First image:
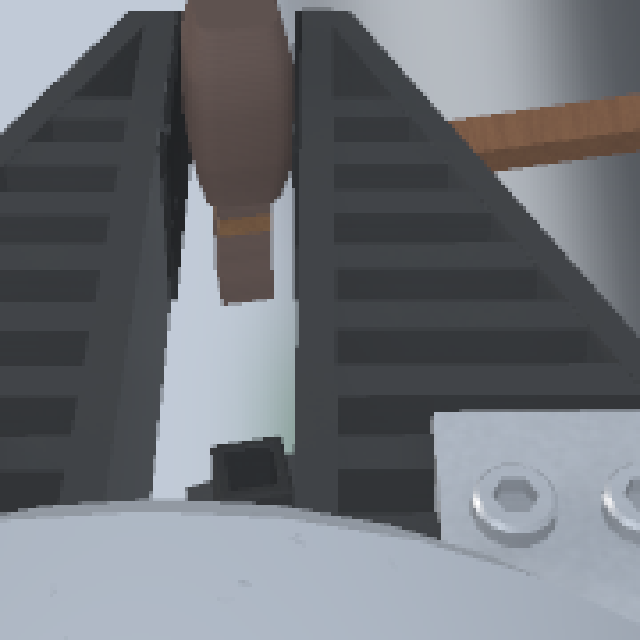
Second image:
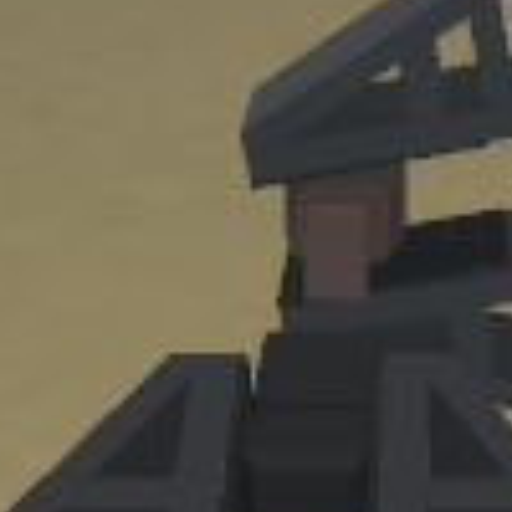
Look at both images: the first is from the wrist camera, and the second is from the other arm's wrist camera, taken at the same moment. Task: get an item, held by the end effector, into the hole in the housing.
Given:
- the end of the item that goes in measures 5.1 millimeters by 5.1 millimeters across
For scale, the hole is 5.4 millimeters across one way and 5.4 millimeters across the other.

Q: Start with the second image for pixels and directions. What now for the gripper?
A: It's lined up and straight, so push it straight in.
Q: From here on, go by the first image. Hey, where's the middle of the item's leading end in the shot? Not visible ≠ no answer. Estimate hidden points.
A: (244, 285)
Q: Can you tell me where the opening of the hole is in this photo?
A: (251, 466)
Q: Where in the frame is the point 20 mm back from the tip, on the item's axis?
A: (238, 127)
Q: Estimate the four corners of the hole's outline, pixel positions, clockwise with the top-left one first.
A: (223, 451), (271, 444), (279, 482), (230, 490)
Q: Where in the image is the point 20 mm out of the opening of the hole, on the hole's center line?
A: (246, 334)
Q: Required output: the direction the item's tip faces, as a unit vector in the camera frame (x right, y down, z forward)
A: [0.00, 0.84, 0.54]
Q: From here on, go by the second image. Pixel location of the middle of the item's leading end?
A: (335, 271)
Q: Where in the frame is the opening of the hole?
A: (321, 383)
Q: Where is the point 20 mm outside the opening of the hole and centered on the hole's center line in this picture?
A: (332, 296)
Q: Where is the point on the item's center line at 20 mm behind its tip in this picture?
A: (344, 205)
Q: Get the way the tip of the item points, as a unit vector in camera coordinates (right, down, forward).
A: [0.00, 0.29, -0.96]
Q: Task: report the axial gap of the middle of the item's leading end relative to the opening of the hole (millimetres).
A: 27
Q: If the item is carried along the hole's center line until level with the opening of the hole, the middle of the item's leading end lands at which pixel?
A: (321, 382)
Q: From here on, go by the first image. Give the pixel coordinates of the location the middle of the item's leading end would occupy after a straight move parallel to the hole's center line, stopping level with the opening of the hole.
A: (251, 466)
